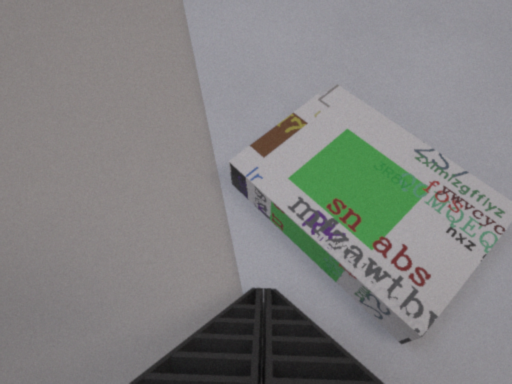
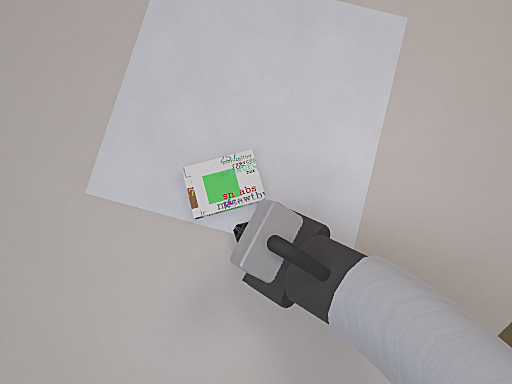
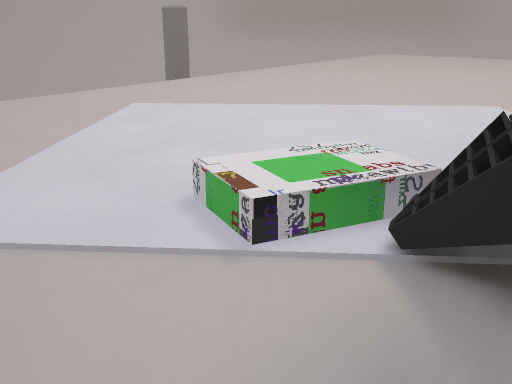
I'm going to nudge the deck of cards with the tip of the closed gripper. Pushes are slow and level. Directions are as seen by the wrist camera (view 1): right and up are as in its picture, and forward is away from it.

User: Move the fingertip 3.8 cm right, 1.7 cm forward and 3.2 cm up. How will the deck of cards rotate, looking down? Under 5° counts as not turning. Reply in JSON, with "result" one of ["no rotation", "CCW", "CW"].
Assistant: {"result": "no rotation"}
